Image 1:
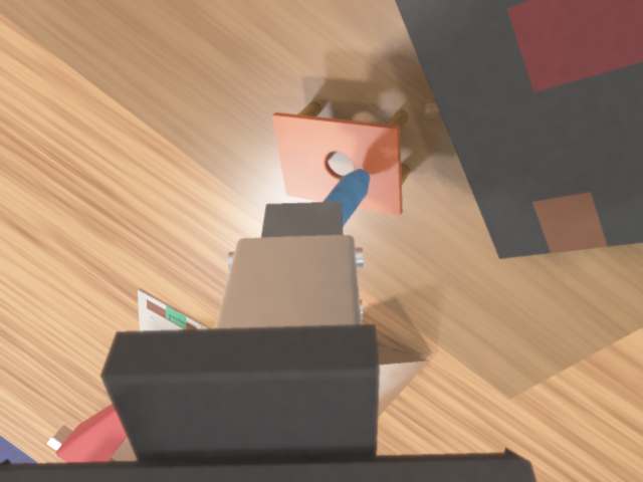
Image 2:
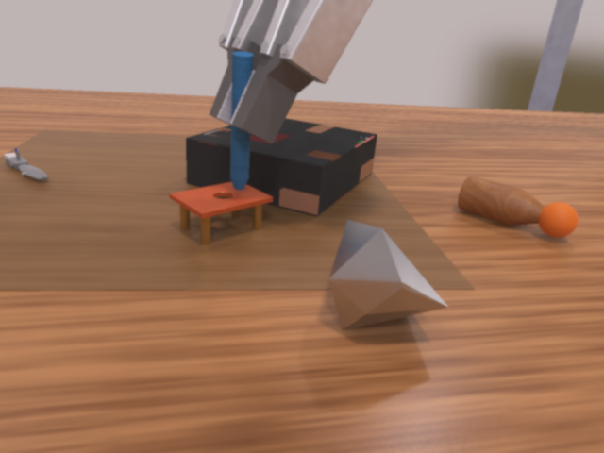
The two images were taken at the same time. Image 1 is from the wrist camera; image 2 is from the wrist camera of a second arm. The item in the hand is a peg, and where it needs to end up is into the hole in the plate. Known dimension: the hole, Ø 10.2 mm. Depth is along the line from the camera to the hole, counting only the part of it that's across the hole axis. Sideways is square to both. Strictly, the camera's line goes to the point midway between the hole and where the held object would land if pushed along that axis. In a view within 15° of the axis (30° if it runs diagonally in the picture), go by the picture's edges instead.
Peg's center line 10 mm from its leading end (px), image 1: (347, 195)
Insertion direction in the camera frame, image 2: [-0.08, 0.91, 0.40]
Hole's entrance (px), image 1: (338, 165)
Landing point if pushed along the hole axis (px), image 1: (365, 171)
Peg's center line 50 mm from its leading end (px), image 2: (241, 93)
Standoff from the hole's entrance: 3 mm
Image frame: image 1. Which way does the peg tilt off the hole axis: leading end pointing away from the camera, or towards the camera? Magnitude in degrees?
Towards, 8°
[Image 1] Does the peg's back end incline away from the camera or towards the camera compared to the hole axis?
Away
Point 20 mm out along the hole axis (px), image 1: (311, 198)
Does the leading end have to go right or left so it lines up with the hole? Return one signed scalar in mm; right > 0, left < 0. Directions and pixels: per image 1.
-8
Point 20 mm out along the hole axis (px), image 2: (223, 157)
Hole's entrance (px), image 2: (223, 195)
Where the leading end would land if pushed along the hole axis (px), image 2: (238, 192)
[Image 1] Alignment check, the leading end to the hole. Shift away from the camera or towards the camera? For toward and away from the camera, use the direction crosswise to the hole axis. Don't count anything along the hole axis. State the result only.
Away
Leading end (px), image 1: (362, 176)
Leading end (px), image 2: (239, 187)
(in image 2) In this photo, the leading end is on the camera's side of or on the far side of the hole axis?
Far side
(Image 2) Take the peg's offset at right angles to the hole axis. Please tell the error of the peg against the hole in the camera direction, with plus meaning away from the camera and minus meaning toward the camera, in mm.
+5 mm
